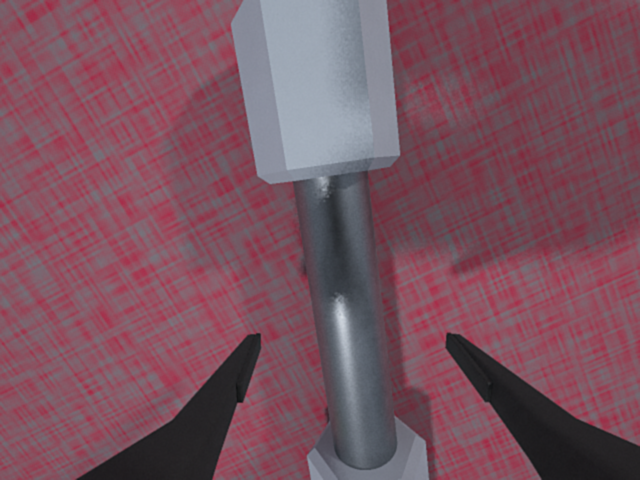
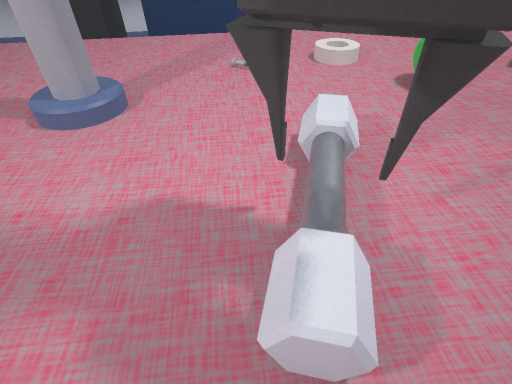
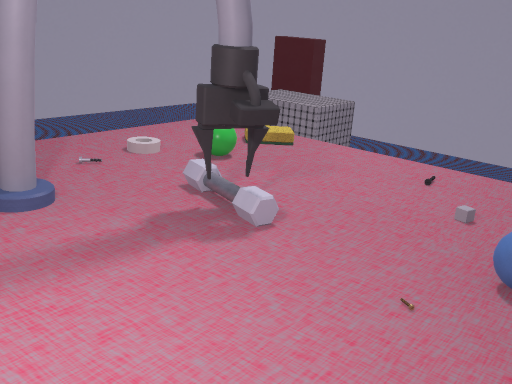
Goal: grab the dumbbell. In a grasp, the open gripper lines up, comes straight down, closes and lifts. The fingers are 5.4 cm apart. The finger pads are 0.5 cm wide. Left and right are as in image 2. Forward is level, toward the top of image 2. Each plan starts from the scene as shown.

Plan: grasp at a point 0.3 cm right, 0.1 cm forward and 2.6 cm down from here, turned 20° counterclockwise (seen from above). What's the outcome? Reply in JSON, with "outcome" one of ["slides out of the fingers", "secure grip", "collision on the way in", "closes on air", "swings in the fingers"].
{"outcome": "secure grip"}

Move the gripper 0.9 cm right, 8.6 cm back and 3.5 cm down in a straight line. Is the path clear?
No.

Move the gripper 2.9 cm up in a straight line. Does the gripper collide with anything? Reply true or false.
false

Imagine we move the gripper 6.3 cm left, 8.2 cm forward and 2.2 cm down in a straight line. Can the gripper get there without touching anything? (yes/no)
no
